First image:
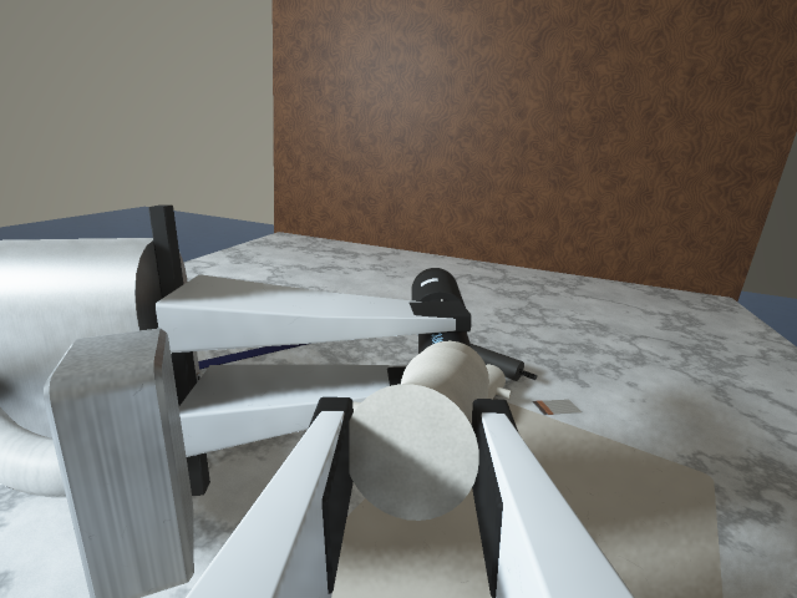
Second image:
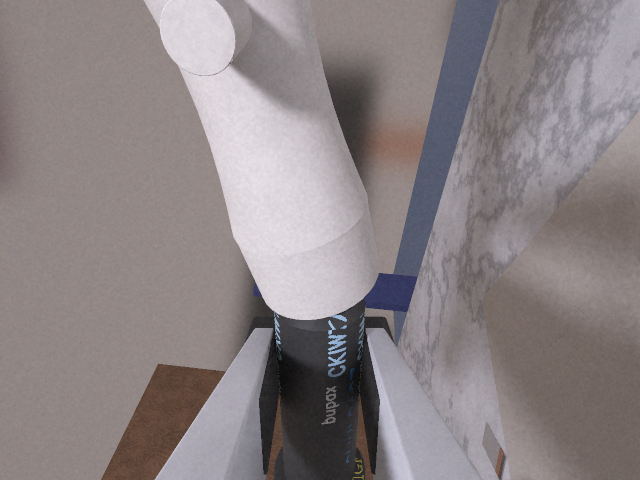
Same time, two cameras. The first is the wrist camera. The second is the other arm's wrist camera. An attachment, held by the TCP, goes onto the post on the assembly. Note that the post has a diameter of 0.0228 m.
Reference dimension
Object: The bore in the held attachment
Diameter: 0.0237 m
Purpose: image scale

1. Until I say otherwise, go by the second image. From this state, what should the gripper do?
Swing the attachment's back end 13° right and 11° away from the camera, pivoting on its leading end. Then push it straight on.
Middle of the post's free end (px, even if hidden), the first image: (448, 372)
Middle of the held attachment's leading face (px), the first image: (449, 379)
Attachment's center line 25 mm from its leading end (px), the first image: (440, 395)
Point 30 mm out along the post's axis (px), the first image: (455, 412)
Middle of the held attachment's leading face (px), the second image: (319, 273)
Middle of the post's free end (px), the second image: (319, 294)
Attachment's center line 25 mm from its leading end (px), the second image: (290, 183)
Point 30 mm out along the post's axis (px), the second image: (319, 175)
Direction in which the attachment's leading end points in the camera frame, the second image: [0.23, 0.78, 0.58]
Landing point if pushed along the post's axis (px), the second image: (319, 294)
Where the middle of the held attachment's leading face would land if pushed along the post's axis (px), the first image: (448, 372)
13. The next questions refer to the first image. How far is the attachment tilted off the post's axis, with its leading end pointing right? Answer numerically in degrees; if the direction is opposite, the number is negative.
8
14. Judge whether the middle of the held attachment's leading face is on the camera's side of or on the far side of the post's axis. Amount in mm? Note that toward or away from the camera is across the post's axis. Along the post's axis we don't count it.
0.1 mm to the camera's side
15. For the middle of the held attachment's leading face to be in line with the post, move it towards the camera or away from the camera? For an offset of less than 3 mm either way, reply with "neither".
neither
